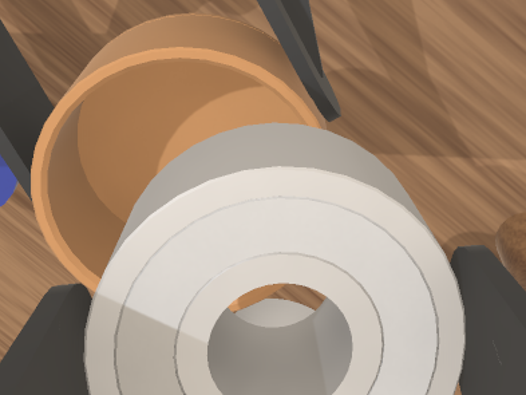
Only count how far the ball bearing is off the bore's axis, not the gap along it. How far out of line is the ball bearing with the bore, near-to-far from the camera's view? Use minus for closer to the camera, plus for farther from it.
+2 mm
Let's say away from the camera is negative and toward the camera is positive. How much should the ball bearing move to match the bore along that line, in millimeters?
+2 mm
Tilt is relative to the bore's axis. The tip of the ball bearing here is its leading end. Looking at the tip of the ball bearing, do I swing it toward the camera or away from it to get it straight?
Toward
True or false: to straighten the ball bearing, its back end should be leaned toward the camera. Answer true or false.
false
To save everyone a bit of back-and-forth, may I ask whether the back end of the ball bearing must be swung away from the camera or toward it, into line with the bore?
Away
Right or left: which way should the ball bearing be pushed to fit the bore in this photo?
It should be pushed to the left.
